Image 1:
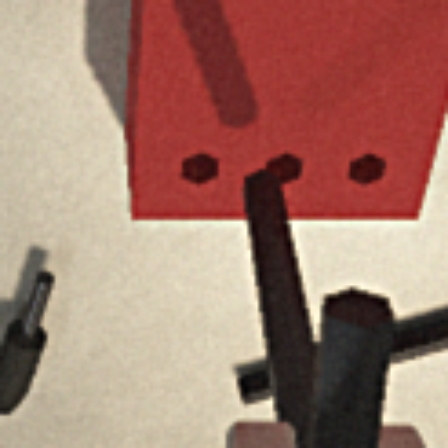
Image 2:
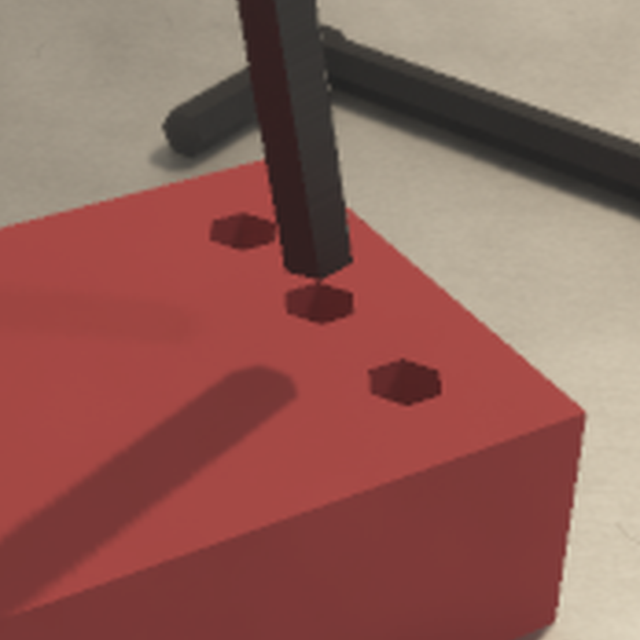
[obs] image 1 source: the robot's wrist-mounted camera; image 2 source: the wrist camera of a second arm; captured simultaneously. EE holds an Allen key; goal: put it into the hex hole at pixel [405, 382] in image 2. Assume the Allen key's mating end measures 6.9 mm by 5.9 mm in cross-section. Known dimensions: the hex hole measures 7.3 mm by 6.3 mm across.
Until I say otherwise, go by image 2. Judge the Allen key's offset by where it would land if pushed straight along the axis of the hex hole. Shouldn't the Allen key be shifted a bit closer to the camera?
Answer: Yes
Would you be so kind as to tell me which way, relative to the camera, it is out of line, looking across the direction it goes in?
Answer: Away from the camera
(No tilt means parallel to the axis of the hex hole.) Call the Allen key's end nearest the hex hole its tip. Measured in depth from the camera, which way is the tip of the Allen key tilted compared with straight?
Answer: Away from the camera
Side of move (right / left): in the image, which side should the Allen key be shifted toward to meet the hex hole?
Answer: Right
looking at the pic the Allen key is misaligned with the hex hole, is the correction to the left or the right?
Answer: to the right
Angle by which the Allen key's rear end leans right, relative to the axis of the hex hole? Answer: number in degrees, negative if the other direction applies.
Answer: -8
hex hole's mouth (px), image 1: [200, 168]
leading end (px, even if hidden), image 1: [261, 185]
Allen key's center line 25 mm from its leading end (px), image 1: [275, 262]
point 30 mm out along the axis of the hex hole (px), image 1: [218, 294]
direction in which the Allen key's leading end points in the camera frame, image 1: [0.01, -0.45, 0.89]
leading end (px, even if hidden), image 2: [318, 257]
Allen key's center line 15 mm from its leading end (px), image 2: [296, 124]
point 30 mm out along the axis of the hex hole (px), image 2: [429, 76]
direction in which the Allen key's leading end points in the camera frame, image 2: [0.11, 0.66, 0.74]
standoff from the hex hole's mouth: 9.3 mm
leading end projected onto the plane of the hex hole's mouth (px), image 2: [314, 345]
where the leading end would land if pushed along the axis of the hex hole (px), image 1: [253, 150]
